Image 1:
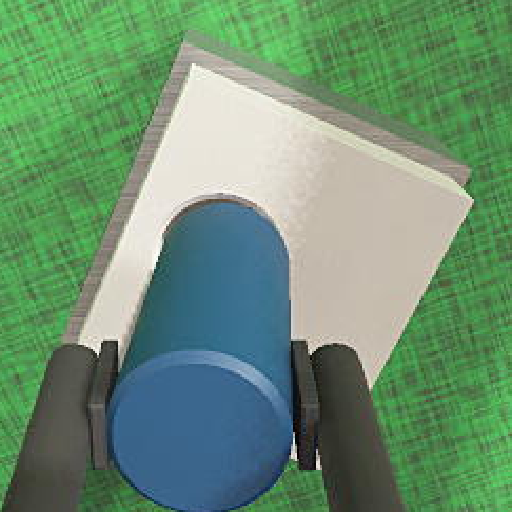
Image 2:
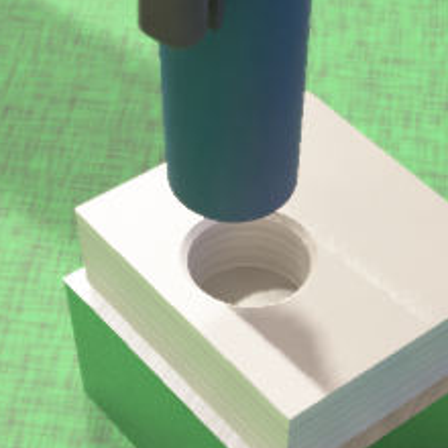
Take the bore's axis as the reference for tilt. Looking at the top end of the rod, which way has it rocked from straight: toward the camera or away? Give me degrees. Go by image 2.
Toward the camera, 5°

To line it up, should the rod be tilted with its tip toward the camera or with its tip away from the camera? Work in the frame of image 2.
Tilt it 5° with its tip toward the camera.

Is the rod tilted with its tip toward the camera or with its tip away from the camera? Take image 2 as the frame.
It's tilted 5° with its tip away from the camera.

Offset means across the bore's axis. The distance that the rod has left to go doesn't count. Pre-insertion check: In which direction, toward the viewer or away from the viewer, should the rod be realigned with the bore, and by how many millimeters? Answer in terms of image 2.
Toward the viewer, 3.2 mm

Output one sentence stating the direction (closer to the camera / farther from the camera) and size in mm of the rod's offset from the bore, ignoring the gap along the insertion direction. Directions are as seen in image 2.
The rod is 3.2 mm farther from the camera.

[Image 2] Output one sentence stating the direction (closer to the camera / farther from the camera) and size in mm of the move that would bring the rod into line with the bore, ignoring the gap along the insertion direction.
Move it 3.2 mm closer to the camera.

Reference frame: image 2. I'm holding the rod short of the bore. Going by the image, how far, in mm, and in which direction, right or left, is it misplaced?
3.5 mm, left

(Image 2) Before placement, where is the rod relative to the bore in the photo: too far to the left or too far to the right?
It's too far to the left.
